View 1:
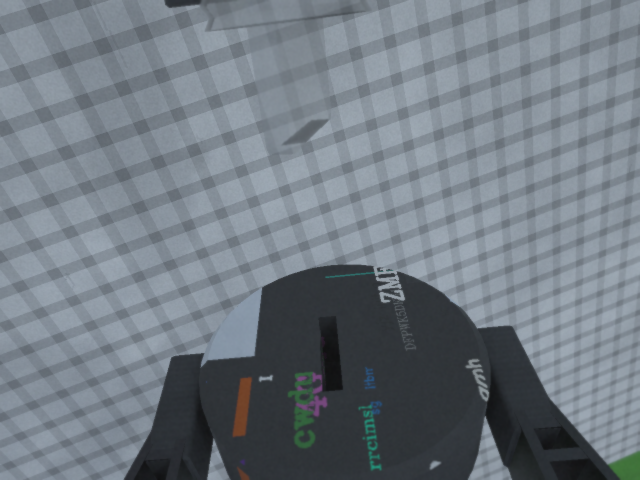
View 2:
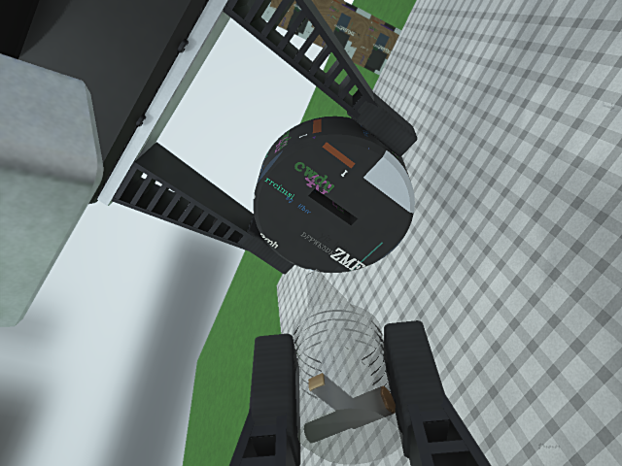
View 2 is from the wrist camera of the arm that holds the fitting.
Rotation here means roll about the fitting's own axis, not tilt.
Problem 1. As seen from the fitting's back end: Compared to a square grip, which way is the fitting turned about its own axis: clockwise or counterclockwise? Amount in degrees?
Counterclockwise, 28.3°

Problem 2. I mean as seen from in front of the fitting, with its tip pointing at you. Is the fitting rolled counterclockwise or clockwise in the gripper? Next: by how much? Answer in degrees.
Clockwise, 28.3°

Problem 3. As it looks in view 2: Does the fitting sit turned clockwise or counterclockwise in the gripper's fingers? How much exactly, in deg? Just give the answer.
Counterclockwise, 28.3°

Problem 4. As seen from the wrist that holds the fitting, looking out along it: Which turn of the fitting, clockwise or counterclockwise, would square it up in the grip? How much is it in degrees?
Clockwise, 28.3°

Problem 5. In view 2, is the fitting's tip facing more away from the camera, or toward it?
Away
